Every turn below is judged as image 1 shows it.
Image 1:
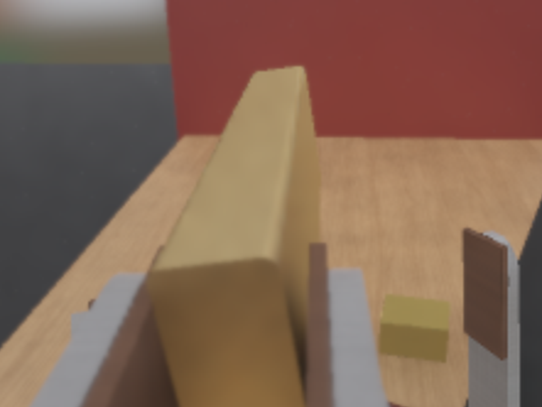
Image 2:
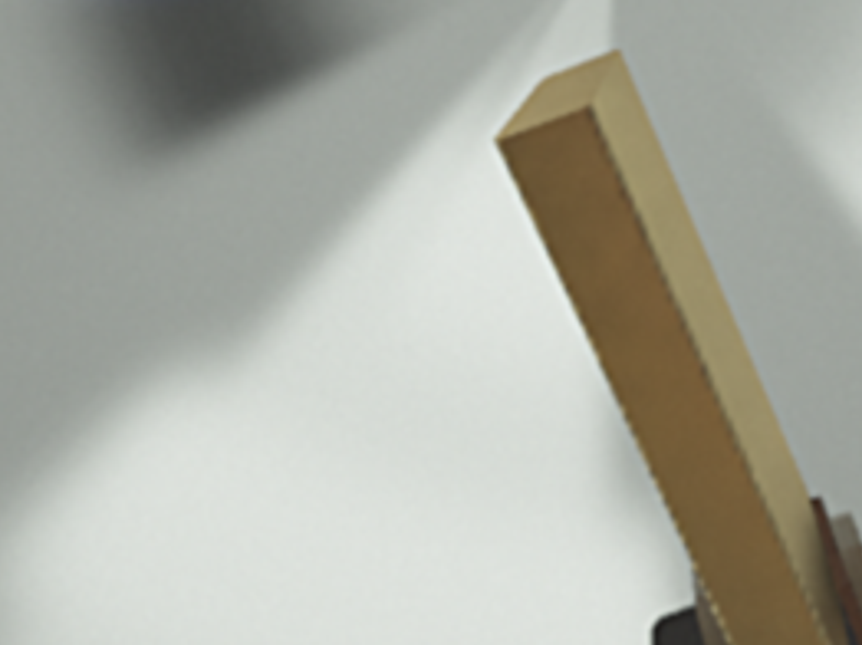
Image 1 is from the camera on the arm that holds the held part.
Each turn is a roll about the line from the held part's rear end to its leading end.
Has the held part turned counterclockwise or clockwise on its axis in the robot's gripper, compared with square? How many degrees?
6.9° counterclockwise
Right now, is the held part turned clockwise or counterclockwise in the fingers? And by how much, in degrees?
6.9° counterclockwise
